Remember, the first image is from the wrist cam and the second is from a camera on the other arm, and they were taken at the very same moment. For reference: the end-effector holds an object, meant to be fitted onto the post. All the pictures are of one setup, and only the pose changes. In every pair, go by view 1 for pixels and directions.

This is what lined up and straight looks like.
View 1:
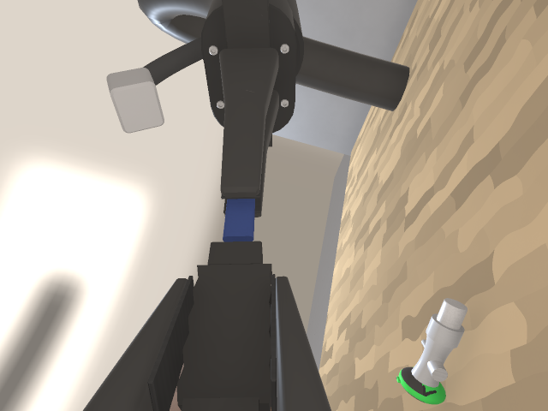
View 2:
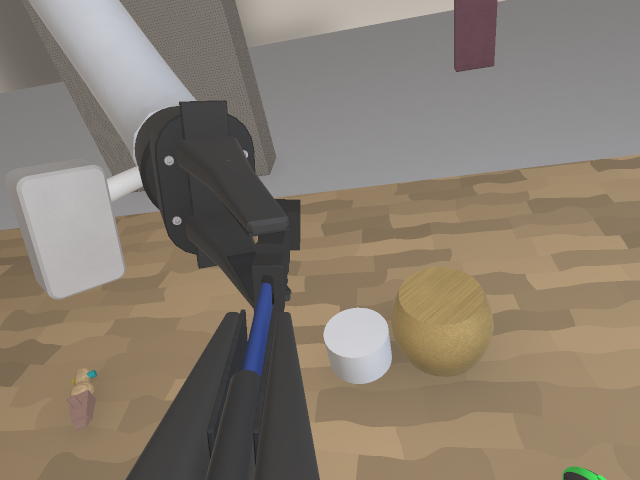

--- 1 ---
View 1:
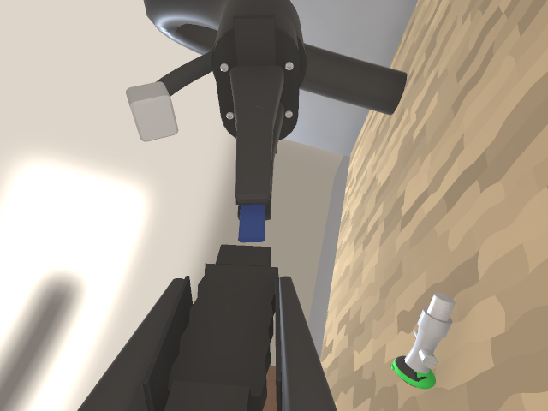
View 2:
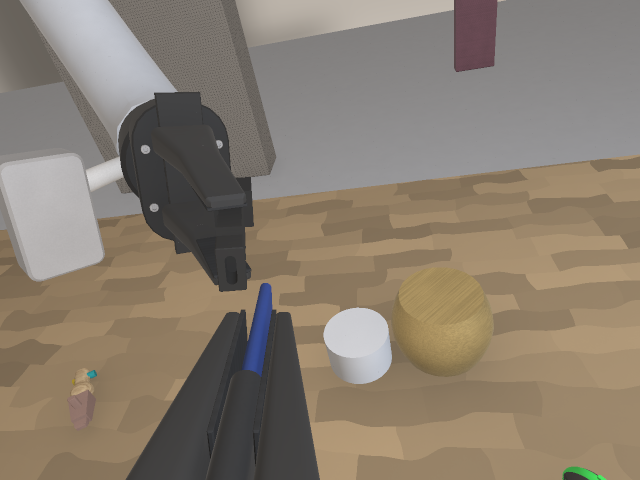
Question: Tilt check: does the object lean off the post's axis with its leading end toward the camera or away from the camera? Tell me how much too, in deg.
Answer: 8° away
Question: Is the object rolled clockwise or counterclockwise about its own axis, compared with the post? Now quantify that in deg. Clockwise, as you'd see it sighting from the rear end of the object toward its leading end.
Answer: 0°
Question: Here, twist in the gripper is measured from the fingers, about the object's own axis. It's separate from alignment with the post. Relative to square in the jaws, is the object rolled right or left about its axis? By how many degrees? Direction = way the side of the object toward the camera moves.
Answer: 0°
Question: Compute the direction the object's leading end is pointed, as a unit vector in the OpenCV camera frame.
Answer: [0.09, -0.59, 0.80]

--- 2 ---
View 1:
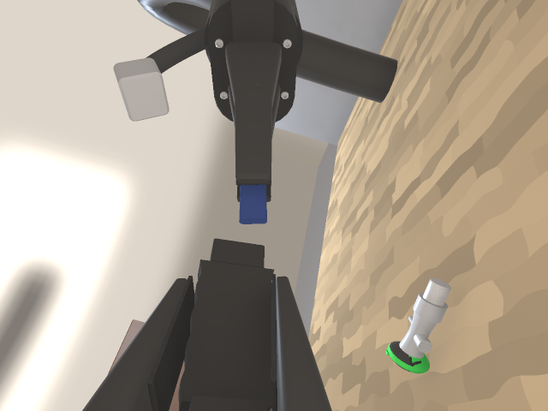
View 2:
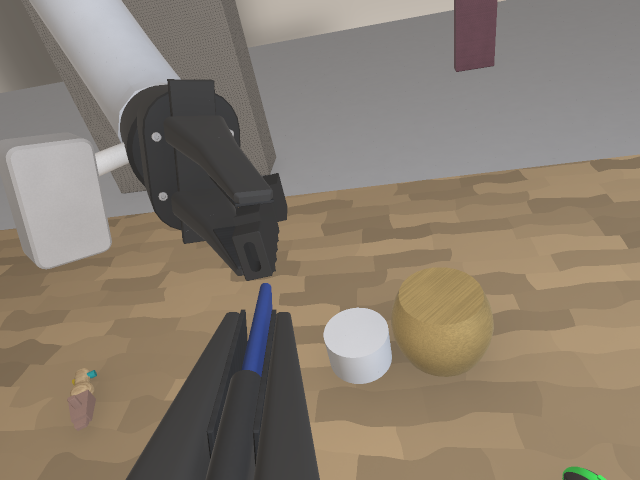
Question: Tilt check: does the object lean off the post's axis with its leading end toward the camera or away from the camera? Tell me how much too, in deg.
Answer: 2° away
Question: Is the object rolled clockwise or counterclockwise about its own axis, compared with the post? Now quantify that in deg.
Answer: 13° clockwise
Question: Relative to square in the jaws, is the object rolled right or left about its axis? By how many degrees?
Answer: 15° right
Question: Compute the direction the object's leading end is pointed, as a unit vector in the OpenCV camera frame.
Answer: [-0.01, -0.70, 0.71]

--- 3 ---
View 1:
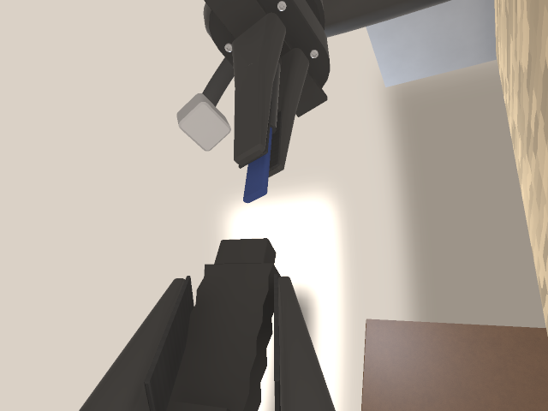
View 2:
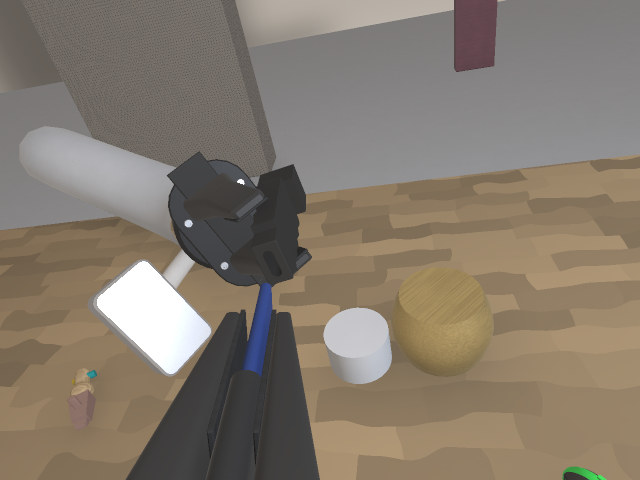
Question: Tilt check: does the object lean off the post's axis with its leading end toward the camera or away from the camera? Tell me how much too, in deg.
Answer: 6° toward
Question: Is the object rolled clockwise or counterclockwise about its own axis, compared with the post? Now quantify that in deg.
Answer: 20° clockwise
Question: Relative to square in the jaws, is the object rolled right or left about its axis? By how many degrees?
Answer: 17° left
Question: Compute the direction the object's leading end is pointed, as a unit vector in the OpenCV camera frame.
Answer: [0.16, -0.78, 0.60]

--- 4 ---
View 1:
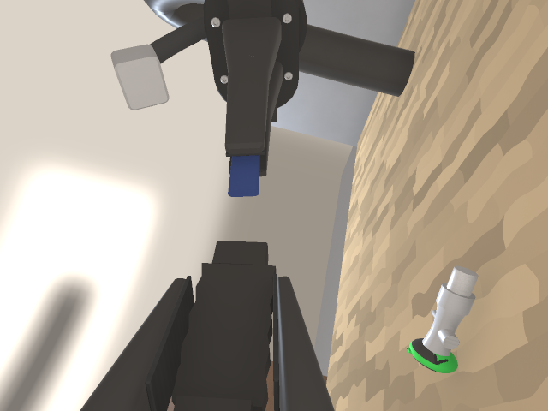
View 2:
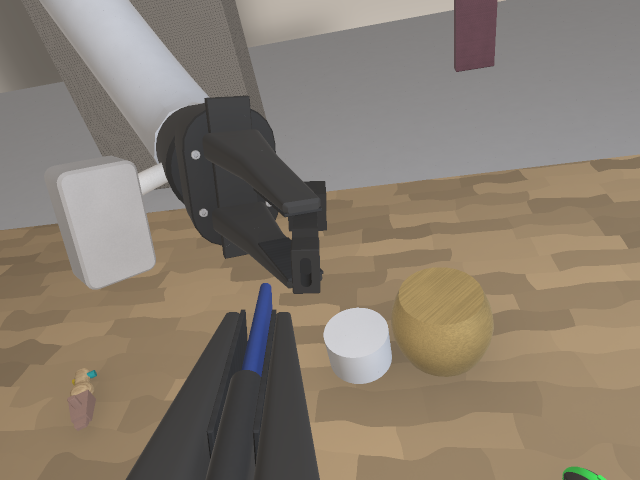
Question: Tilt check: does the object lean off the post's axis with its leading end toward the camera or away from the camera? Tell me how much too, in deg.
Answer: 1° toward
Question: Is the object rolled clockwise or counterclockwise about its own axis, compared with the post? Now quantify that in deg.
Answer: 2° clockwise
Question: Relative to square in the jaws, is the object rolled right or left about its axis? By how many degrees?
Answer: 0°
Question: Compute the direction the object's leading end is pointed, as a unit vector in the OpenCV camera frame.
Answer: [0.06, -0.70, 0.71]
